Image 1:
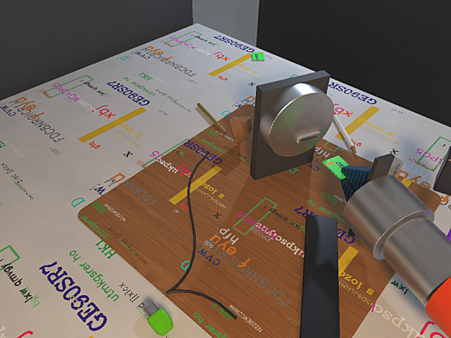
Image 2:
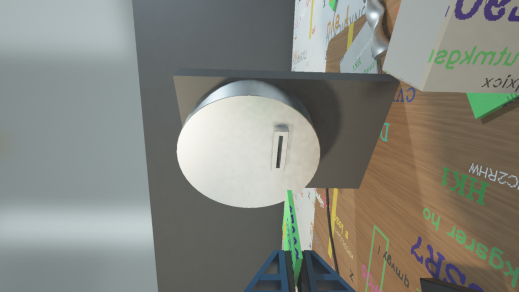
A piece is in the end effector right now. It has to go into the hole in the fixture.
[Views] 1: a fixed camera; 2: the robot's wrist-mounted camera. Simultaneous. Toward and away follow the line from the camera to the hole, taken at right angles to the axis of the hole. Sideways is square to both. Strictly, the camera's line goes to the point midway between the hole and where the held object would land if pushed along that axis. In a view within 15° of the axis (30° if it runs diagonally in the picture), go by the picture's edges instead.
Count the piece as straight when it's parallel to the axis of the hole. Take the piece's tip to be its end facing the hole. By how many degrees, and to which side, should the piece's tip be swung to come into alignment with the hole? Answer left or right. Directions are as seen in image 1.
3.5 degrees, right
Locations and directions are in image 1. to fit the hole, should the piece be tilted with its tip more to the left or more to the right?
right
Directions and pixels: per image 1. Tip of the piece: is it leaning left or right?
Left.
